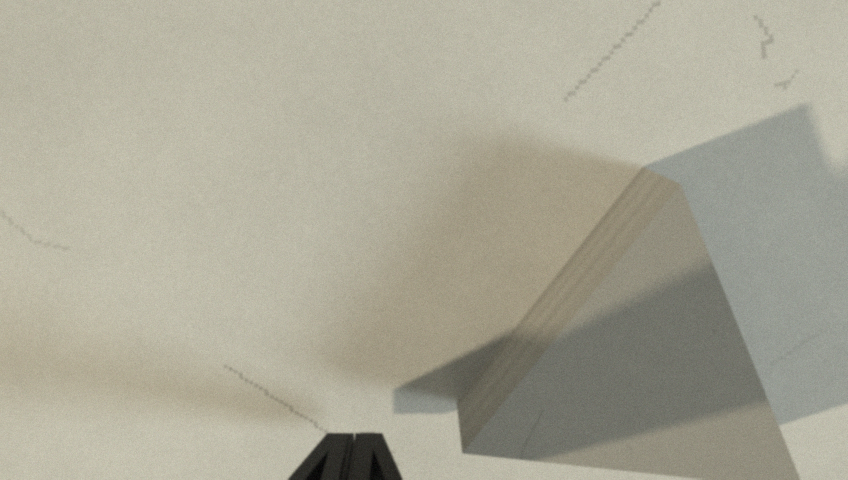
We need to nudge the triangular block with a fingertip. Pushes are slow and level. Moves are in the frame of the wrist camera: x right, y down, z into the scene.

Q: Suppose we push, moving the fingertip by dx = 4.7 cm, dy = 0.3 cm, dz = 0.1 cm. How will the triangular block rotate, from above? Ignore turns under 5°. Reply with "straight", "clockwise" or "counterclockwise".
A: straight

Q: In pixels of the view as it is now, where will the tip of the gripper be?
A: (658, 464)
